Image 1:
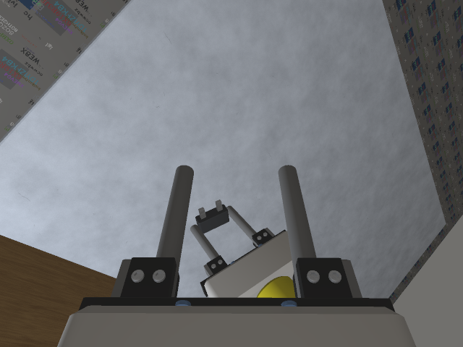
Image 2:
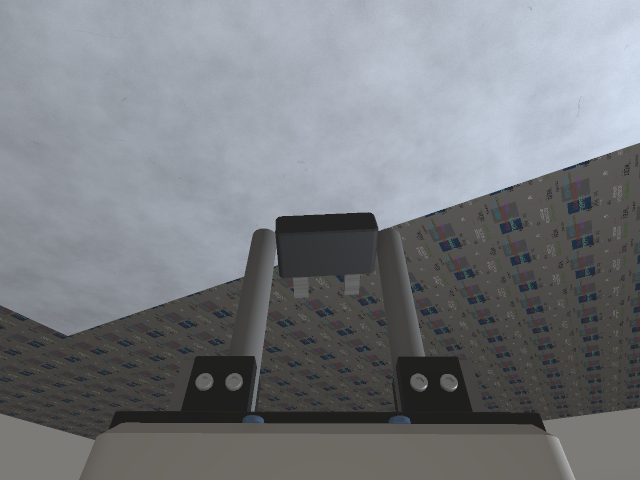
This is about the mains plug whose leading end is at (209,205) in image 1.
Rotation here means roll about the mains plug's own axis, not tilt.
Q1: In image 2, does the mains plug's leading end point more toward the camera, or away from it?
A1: away
